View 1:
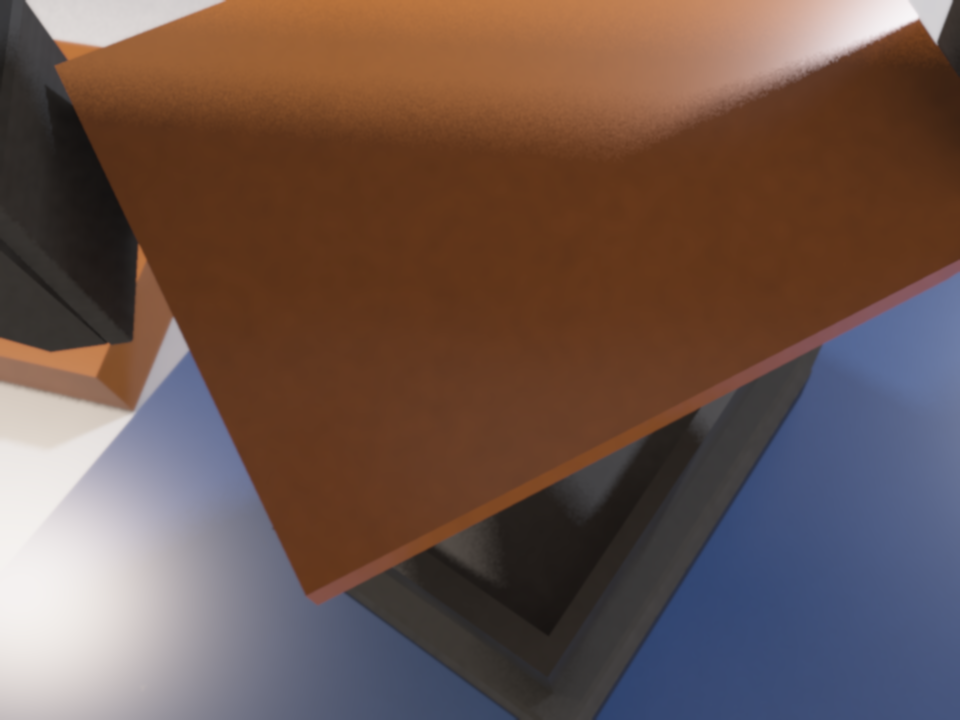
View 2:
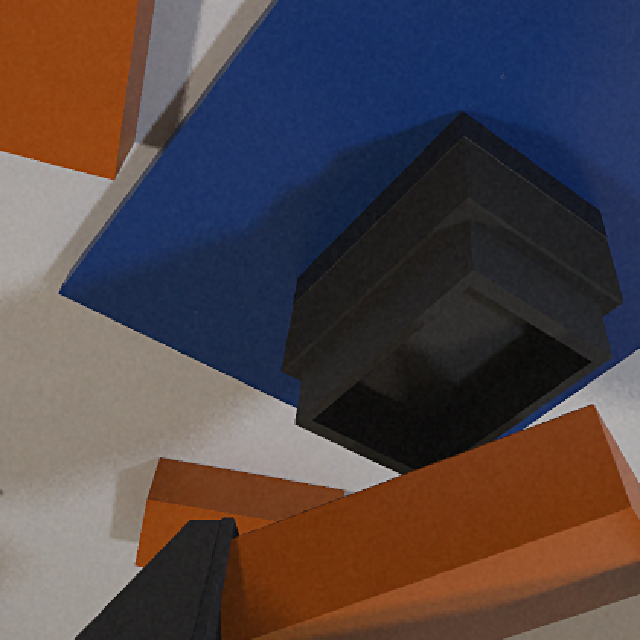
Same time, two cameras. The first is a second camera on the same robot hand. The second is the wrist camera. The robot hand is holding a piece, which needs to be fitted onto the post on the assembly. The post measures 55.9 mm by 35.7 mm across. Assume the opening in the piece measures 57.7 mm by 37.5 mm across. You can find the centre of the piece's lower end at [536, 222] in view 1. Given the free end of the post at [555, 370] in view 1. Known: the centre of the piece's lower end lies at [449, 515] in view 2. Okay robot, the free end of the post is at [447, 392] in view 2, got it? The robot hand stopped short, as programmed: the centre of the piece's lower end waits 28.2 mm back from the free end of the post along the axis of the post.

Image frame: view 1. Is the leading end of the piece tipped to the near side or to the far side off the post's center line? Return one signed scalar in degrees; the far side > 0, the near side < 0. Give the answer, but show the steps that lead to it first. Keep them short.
Leading end at [536, 222]
10 mm back along its center line: [555, 173]
If it were straight, that would be at [529, 157]
The difference has a component of 17.0 px to the near side
At about 10.53 px/mm, that's 17.0 / 10.53 = 1.6 mm
Its tail end leans asin(1.6 / 10) = 9° that way, so its leading end points to the far side
Final answer: 9

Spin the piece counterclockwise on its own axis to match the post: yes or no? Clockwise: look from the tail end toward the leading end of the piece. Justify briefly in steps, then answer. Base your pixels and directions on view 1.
Across its leading end, its midline runs from [428, 30] to [653, 431]
Matched to the post, that would run from [345, 89] to [734, 360]
So it's rolled about 27° clockwise
Final answer: Yes

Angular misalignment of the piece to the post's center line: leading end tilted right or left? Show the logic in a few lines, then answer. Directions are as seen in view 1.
Leading end at [536, 222]
10 mm back along its center line: [555, 173]
If it were straight, that would be at [529, 157]
The difference has a component of 23.7 px right
At about 12.58 px/mm, that's 23.7 / 12.58 = 1.9 mm
Its tail end leans asin(1.9 / 10) = 11° that way, so its leading end points left
Final answer: Left

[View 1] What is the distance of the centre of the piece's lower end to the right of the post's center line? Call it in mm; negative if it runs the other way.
-0.2

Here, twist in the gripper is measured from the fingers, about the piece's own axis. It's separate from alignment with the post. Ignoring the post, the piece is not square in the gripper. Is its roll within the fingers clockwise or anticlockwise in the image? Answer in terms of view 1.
Anticlockwise

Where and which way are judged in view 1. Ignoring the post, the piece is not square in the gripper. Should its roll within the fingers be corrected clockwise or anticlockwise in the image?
Clockwise

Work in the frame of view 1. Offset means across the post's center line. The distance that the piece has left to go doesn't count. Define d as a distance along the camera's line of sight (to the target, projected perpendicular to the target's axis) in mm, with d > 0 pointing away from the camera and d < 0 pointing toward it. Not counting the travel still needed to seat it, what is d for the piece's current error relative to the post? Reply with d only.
2.3

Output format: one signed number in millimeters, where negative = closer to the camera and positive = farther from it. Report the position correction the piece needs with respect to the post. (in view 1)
-2.3

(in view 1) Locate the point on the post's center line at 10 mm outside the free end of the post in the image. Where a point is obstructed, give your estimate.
[551, 332]

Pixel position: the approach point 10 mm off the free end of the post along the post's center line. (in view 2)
[448, 434]

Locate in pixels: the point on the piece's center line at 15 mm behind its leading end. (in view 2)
[468, 609]

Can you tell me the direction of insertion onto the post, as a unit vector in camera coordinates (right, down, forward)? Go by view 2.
[-0.01, -0.61, 0.79]

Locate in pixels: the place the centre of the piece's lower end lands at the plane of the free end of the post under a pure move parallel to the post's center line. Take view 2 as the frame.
[446, 384]

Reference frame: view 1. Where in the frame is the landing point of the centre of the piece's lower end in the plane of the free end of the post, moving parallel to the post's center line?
[550, 352]

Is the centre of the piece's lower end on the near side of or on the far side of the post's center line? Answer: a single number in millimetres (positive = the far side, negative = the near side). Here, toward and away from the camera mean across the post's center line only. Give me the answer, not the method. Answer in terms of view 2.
-2.3

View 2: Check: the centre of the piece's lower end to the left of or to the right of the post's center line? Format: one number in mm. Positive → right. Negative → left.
-0.2
